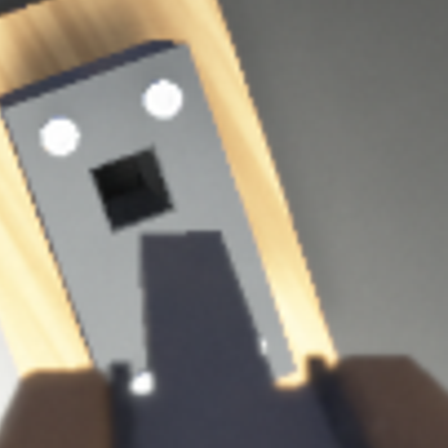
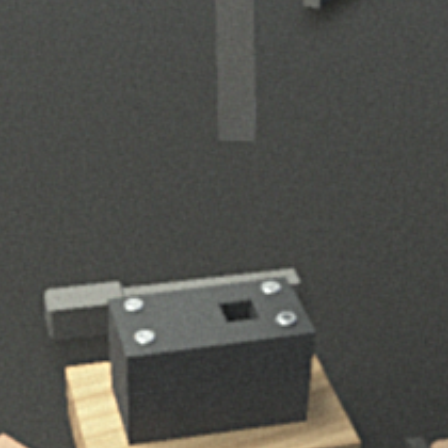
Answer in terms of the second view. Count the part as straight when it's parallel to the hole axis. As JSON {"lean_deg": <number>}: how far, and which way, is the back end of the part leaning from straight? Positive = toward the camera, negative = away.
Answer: {"lean_deg": -7}
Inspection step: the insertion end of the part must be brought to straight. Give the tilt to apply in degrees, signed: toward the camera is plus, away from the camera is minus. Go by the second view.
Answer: -7°
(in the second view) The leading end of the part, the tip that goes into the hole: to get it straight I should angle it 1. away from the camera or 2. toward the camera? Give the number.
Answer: 1
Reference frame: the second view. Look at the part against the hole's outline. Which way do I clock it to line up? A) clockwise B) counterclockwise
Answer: B
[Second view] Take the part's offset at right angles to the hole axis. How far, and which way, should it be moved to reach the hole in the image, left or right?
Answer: 2.5 mm right
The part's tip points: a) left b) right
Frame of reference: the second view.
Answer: b
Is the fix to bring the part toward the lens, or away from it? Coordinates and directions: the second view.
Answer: Toward the lens, 1.7 mm.
